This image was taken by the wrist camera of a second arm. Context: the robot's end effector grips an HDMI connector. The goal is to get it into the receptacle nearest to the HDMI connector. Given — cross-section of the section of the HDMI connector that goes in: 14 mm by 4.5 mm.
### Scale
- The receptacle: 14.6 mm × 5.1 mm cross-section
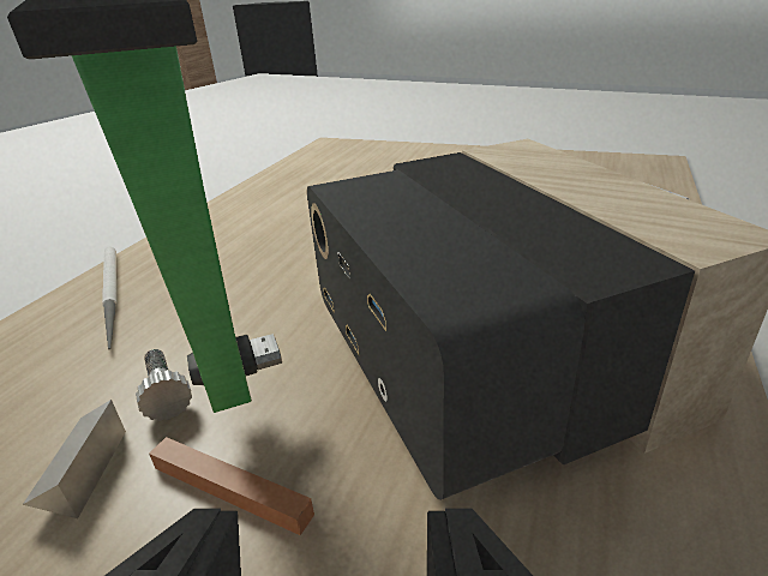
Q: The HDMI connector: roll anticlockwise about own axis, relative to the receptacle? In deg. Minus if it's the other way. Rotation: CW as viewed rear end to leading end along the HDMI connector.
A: -5

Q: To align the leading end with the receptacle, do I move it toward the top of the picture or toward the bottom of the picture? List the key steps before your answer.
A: Leading end at [277, 346], receptacle at [352, 338]
Gap along the axis ≈ 29.3 mm
Pushed straight in, it lands at [353, 325]
Its miss has a component of 11.7 px toward the top of the picture
Scale that way ≈ 2.57 px/mm
Offset = 11.7 / 2.57 = 4.6 mm
Answer: down

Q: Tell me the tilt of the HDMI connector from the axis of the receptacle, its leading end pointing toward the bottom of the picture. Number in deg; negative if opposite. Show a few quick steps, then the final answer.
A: Leading end at [277, 346]
30 mm back along its center line: [192, 369]
If it were straight, that would be at [192, 369]
The difference has a component of 0.0 px toward the top of the picture
At about 2.88 px/mm, that's 0.0 / 2.88 = 0.0 mm
Its rear end leans asin(0.0 / 30) = 0° that way
Answer: 0

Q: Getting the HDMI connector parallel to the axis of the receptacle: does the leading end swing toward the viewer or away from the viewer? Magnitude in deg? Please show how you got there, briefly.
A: If it were straight, the HDMI connector would be seen about 86° from end-on
It's seen about 86° from end-on
Its rear end leans 86 - 86 = 0°
Answer: 0°
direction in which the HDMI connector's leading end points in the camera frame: [0.92, -0.24, 0.30]
